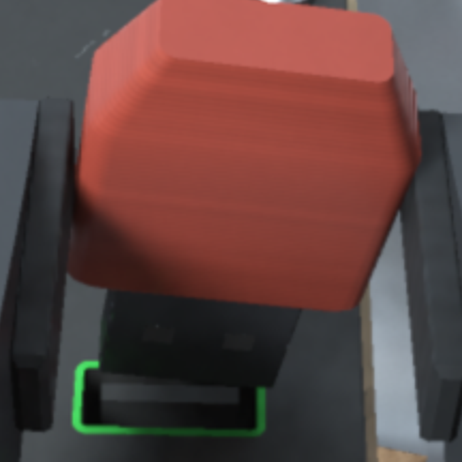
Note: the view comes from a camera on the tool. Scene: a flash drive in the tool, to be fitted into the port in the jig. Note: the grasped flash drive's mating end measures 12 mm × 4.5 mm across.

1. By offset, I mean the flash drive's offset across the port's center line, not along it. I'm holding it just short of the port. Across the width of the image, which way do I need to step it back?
To the left.

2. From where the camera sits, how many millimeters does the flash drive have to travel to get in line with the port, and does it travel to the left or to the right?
1.1 mm, to the left

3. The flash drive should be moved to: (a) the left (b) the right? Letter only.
a

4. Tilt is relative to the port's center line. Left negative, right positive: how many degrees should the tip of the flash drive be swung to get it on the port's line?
8°

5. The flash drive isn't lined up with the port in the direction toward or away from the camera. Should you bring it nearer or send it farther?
Nearer

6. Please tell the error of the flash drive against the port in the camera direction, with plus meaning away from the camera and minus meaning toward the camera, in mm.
+1.4 mm
